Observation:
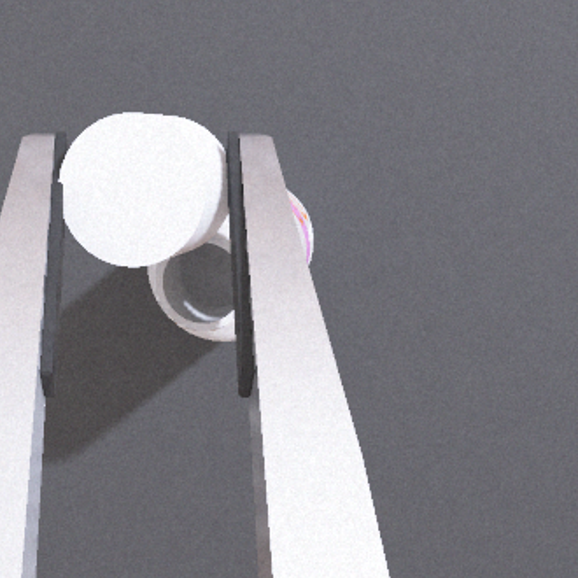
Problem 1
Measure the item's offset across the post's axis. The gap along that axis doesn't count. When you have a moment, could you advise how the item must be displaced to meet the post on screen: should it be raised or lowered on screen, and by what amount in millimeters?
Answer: Lowered, 11.4 mm
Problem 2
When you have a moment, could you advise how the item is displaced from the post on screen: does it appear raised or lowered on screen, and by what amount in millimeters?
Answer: Raised, 11.4 mm
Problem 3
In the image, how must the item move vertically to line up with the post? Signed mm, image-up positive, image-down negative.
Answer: -11.4 mm
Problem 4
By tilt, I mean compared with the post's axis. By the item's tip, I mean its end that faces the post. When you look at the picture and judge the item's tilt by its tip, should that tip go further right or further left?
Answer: The tip should go further left.
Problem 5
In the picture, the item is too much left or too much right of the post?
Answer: Too much left
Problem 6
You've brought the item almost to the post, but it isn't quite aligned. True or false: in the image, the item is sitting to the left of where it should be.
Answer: True
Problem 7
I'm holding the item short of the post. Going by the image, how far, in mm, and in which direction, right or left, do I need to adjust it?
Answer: 4.1 mm, right
